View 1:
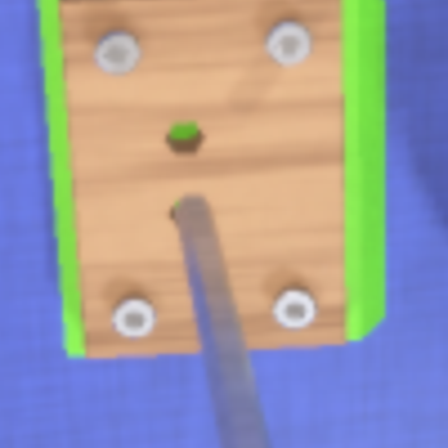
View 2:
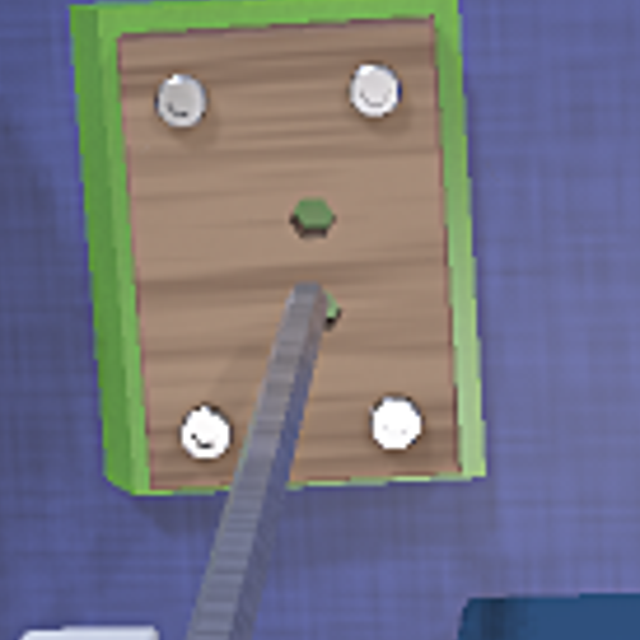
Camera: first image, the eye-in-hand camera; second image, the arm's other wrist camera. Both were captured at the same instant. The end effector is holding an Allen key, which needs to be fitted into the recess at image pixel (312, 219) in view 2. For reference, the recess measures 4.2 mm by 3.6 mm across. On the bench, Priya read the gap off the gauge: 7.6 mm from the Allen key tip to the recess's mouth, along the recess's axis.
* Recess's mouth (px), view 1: (188, 213)
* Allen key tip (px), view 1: (192, 208)
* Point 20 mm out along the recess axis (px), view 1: (201, 320)
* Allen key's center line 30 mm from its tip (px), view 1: (230, 375)
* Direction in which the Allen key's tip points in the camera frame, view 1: [-0.04, -0.27, 0.96]
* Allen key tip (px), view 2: (308, 299)
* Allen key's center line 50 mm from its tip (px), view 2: (221, 628)
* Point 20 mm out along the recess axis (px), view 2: (296, 291)
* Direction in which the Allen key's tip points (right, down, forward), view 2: [0.04, -0.15, 0.99]
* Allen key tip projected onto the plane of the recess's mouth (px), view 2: (313, 271)
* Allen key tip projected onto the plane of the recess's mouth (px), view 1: (188, 172)
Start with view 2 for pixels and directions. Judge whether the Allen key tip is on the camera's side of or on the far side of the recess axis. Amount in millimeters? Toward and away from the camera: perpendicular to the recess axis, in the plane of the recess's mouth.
Far side, 5 mm
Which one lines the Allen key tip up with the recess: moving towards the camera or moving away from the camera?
Towards
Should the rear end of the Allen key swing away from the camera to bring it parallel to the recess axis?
No
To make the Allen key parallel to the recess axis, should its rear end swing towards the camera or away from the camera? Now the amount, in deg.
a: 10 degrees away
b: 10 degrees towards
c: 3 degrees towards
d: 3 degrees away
c
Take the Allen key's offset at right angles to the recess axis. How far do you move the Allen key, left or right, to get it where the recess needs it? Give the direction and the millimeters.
1 mm left
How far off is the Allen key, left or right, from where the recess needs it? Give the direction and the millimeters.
1 mm right
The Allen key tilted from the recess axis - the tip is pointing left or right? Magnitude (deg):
Right, 1 degree
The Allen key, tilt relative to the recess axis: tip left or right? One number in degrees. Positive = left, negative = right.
-1
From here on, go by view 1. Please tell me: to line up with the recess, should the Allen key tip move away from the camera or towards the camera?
Away
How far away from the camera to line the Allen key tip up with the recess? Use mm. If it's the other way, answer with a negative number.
+5
